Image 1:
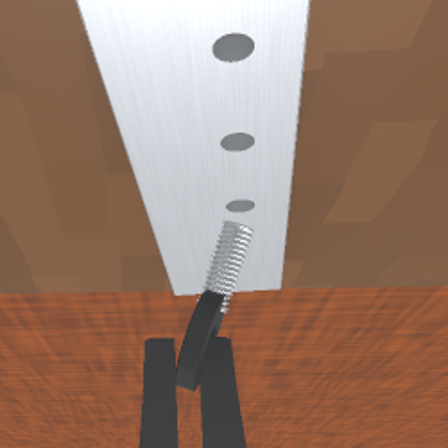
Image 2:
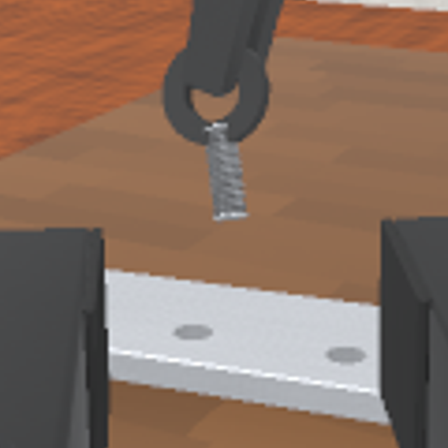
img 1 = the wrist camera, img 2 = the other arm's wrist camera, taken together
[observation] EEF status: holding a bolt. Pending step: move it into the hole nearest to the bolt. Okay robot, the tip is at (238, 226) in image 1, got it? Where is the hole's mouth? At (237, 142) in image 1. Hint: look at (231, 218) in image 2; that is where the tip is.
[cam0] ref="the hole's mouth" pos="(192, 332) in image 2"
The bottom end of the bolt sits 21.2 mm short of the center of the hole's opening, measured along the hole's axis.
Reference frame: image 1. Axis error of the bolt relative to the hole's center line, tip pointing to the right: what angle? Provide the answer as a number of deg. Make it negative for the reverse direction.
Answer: +21
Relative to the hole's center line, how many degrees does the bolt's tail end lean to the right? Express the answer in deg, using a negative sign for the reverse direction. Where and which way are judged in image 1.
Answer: -21
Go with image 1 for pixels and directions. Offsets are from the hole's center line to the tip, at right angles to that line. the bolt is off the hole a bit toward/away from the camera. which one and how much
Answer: toward, 7.0 mm
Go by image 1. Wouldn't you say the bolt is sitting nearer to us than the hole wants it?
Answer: Yes
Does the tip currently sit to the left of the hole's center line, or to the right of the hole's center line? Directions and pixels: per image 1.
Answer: left
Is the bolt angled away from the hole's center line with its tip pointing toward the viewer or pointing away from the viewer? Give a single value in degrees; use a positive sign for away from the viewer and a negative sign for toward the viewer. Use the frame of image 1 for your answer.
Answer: -16
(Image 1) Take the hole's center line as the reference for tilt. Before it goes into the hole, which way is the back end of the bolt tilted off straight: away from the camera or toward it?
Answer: The back end is tilted 16° away from the camera.
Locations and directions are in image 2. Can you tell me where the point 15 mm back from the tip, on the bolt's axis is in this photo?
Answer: (220, 130)
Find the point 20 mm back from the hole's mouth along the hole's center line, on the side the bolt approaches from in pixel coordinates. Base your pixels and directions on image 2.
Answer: (190, 222)
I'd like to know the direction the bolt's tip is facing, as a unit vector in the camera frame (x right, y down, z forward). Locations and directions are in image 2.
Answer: [0.11, 0.98, -0.15]
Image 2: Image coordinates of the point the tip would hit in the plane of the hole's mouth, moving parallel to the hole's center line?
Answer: (232, 336)
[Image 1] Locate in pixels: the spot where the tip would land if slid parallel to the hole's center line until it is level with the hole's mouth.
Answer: (233, 122)
